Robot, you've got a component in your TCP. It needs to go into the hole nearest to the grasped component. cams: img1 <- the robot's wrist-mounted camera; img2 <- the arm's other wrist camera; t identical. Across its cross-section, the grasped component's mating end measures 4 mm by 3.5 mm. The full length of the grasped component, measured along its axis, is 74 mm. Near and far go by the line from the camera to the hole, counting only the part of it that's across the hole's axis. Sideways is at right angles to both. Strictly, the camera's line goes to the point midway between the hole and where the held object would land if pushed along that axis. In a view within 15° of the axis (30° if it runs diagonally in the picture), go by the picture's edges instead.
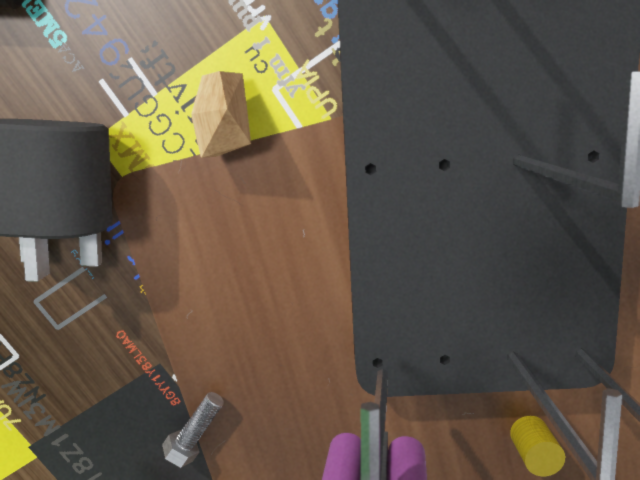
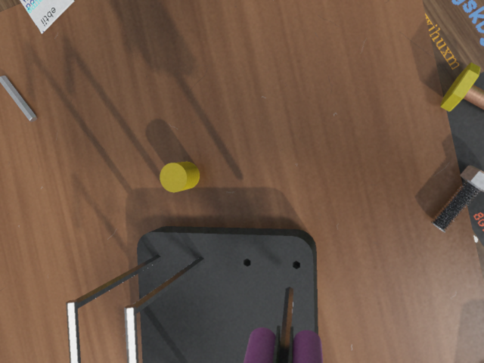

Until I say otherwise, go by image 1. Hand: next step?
Tilt the component's rear end 7 degrees right and 6 degrees away from the camera, pivoting on its tip. Shift the component 1.1 mm left and 5.9 mm away from the camera. Then guide it straight in.
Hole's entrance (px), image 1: (377, 362)
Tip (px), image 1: (383, 373)
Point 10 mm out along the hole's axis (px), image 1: (380, 376)
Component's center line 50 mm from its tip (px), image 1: (375, 460)
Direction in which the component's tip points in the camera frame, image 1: [0.14, -0.16, 0.98]
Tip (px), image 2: (289, 290)
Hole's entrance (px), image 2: (296, 265)
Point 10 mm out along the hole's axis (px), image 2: (293, 271)
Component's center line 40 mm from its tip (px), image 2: (285, 341)
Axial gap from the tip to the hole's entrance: 19.1 mm
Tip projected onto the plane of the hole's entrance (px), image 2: (296, 277)
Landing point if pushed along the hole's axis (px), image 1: (377, 348)
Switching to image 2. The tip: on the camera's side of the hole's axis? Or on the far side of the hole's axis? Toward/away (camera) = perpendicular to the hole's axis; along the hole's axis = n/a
Far side
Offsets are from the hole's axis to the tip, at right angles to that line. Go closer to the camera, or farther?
Closer.
